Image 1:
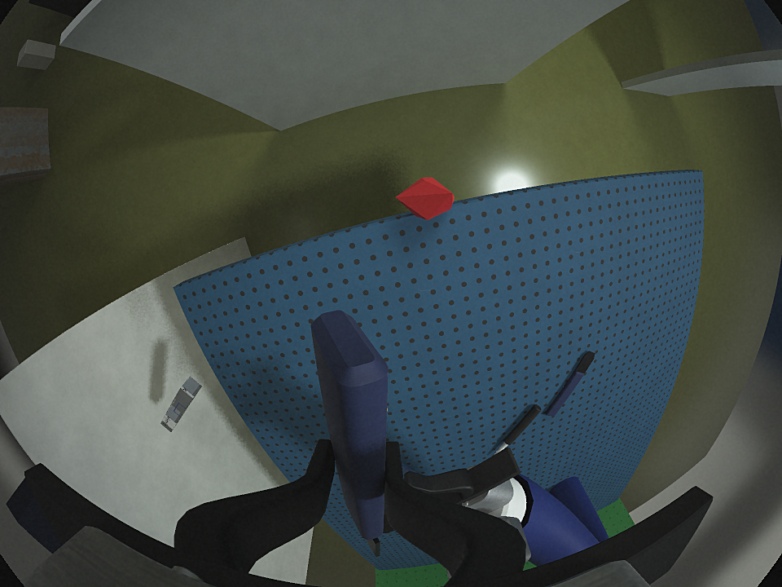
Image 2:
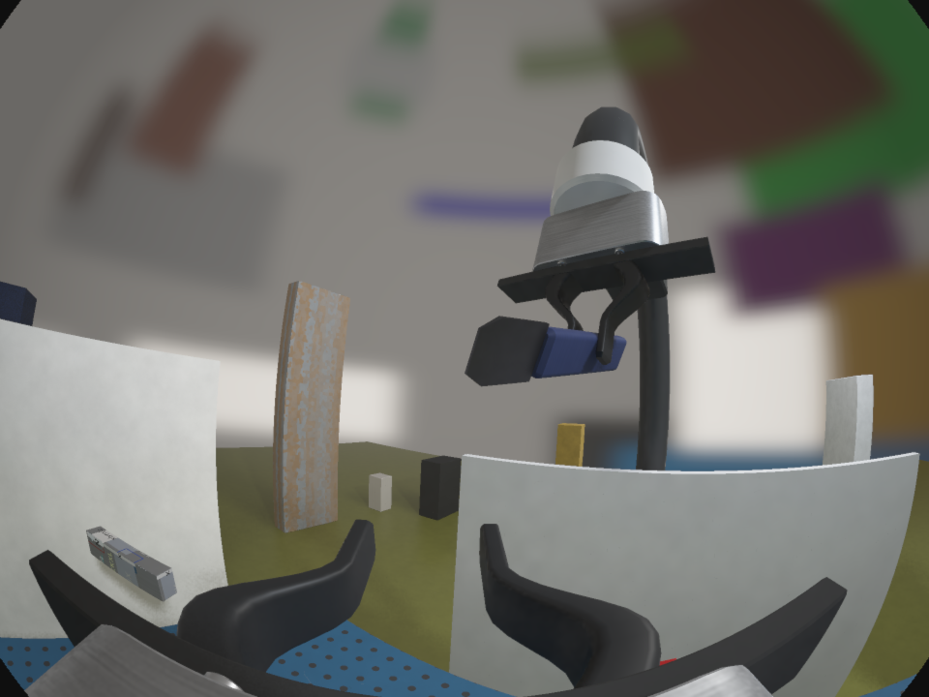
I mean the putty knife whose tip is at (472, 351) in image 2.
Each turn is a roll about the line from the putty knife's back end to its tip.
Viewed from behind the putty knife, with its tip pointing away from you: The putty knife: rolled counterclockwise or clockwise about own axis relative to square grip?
counterclockwise
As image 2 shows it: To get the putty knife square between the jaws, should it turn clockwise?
no
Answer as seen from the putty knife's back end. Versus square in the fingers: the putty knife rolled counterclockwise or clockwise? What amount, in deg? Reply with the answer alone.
25° counterclockwise
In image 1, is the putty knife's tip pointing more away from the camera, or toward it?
away
